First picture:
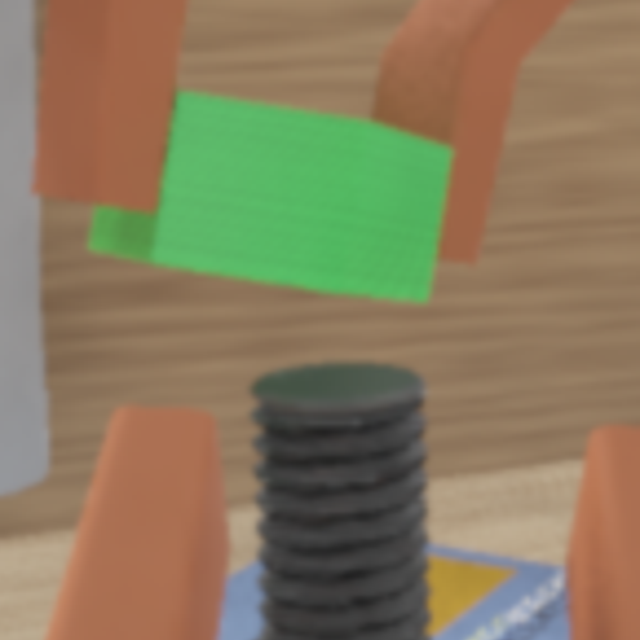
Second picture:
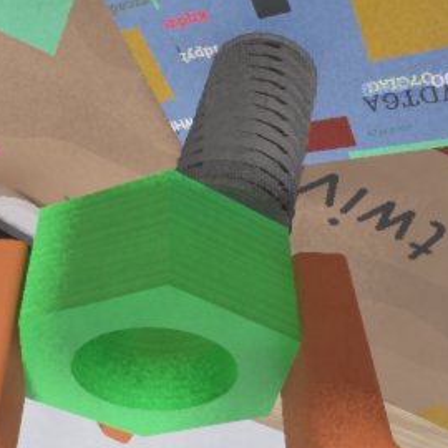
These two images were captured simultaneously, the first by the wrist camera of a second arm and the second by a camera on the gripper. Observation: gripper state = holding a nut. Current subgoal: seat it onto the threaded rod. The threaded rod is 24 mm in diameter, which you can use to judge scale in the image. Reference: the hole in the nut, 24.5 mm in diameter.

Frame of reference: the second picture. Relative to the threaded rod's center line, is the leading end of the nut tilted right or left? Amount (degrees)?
left, 13.0 deg
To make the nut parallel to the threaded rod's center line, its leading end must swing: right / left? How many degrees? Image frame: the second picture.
right, 13.0 deg
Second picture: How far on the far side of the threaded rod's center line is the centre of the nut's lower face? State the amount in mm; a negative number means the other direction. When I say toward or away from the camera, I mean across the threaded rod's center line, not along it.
-3.8
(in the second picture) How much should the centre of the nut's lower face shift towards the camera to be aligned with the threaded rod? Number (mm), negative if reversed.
-3.8
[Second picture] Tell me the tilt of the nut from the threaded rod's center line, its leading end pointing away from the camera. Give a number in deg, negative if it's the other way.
+2.4
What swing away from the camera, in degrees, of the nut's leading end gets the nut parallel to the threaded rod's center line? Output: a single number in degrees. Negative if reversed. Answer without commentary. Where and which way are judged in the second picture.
-2.4
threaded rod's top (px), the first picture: [337, 379]
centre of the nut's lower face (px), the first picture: [258, 276]
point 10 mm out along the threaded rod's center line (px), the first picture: [335, 304]
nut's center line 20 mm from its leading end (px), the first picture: [282, 124]
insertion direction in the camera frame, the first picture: [0.03, 0.99, 0.17]
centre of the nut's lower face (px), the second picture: [158, 260]
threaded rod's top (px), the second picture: [224, 226]
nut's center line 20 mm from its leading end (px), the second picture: [154, 369]
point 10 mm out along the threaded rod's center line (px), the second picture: [212, 269]
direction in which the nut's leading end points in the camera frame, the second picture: [0.04, -0.73, 0.68]
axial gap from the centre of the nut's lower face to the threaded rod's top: 14.1 mm
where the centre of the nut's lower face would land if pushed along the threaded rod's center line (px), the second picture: [179, 198]
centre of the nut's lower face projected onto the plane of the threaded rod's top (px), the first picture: [262, 382]
